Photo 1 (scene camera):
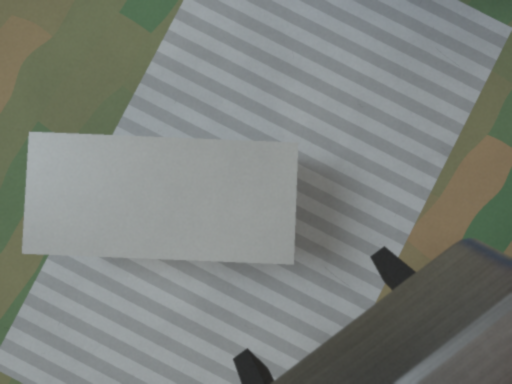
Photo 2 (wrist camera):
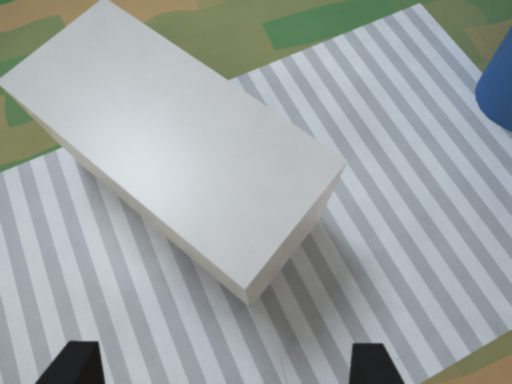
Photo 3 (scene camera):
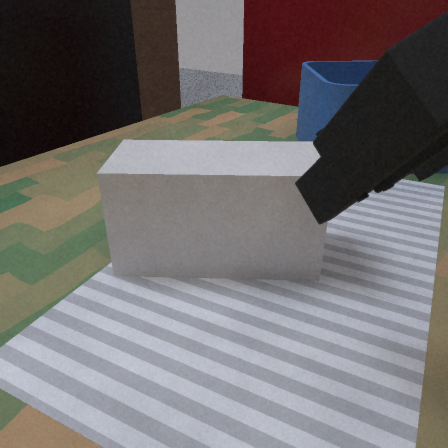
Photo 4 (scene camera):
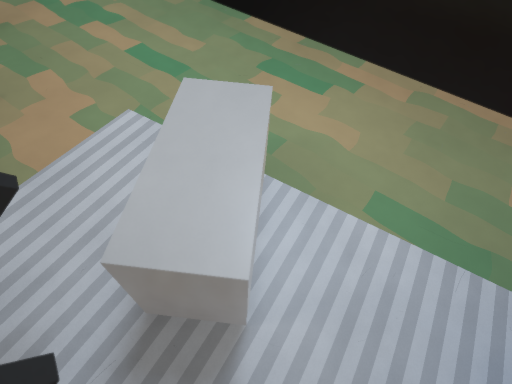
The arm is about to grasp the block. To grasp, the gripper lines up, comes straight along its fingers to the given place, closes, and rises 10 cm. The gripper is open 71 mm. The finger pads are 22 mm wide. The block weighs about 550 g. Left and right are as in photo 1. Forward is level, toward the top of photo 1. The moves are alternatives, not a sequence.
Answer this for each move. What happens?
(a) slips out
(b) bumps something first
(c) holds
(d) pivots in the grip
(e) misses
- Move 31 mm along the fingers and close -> a
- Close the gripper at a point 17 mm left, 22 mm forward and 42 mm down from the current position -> a
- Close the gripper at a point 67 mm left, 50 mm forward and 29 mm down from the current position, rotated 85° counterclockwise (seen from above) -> b
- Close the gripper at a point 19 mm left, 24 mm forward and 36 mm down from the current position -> a
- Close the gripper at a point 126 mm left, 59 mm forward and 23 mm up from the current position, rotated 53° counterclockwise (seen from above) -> e
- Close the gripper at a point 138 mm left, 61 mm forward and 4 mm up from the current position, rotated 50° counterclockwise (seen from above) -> e
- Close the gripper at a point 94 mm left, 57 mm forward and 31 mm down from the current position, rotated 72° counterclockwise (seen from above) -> b
